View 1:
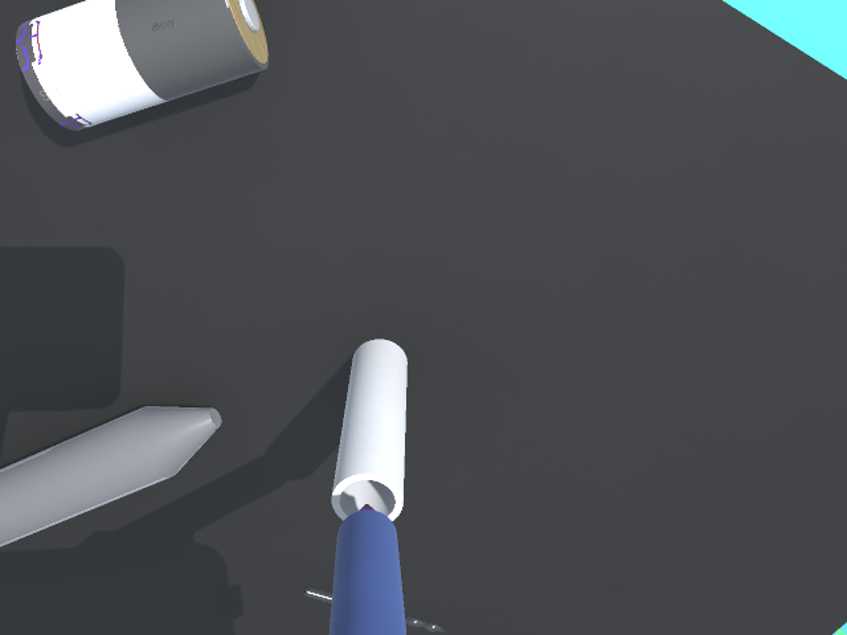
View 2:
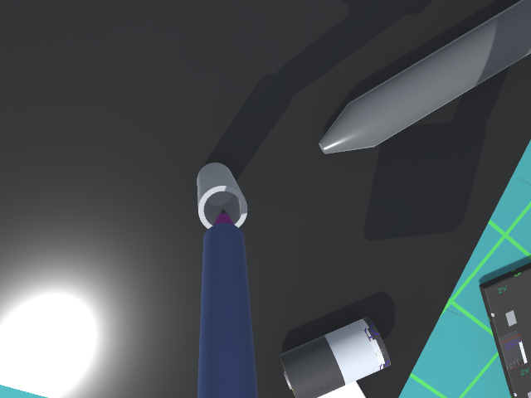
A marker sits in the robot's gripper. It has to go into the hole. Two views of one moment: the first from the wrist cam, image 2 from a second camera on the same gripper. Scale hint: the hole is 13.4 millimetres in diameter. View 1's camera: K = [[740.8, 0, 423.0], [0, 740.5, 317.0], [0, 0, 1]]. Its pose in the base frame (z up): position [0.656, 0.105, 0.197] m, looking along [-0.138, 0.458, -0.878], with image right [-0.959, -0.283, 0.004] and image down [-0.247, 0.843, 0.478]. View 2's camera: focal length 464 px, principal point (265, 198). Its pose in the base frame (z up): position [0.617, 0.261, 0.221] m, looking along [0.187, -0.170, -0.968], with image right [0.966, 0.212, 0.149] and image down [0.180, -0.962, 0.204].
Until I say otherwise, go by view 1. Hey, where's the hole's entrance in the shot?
(367, 501)
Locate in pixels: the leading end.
(366, 506)
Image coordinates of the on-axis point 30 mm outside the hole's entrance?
(358, 604)
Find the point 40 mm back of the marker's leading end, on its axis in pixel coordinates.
(367, 594)
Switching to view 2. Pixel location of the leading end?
(223, 210)
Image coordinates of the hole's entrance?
(223, 209)
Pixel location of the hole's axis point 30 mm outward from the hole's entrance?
(229, 233)
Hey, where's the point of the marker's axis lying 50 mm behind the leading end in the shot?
(225, 318)
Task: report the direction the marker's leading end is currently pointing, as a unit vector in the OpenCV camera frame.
[-0.09, -0.52, 0.85]
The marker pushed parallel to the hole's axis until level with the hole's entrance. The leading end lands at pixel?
(223, 209)
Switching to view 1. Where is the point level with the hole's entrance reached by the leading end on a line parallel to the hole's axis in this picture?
(367, 501)
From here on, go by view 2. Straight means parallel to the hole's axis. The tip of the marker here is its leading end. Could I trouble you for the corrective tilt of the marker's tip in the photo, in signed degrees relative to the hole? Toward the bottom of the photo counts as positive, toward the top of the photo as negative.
+20°
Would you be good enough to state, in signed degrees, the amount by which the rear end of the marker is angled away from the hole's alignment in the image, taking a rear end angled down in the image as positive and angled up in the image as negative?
+20°
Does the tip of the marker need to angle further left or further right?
Further left
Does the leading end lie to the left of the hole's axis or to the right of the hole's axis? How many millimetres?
0.0 mm
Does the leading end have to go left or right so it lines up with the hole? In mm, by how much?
0.0 mm
